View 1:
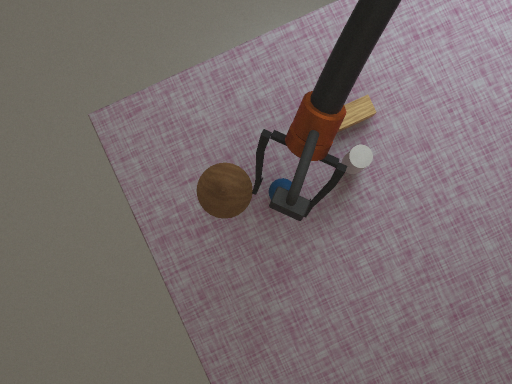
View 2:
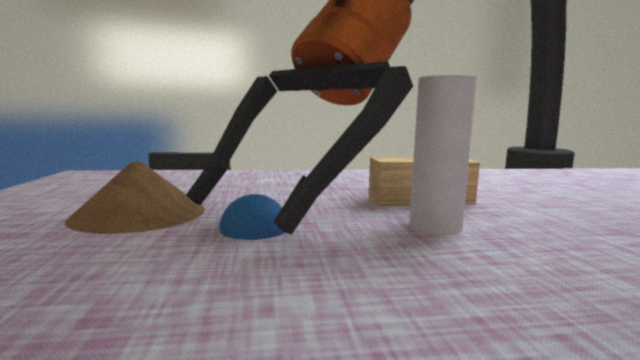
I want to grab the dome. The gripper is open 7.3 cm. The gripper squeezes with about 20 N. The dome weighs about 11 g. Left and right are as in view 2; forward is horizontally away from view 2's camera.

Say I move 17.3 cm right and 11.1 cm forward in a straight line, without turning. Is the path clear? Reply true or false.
false
